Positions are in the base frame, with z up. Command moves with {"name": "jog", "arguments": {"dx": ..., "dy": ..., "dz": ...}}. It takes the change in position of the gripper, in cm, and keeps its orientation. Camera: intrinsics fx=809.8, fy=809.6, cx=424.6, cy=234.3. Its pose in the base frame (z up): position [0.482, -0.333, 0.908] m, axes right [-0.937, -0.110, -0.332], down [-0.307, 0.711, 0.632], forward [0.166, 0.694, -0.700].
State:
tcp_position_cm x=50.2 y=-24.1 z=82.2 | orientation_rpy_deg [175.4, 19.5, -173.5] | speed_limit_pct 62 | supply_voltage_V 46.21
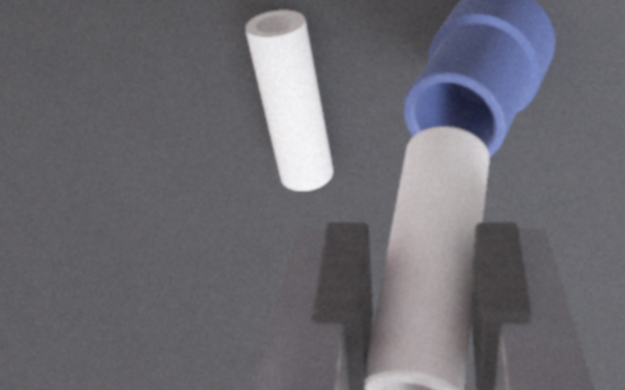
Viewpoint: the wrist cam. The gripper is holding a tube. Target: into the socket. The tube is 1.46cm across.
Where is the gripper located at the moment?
x=50.2 y=-24.1 z=82.2
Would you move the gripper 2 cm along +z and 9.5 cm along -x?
{"name": "jog", "arguments": {"dx": -9.5, "dy": 0.0, "dz": 2.0}}
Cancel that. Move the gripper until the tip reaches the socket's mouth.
{"name": "jog", "arguments": {"dx": 0.5, "dy": 0.8, "dz": -2.1}}
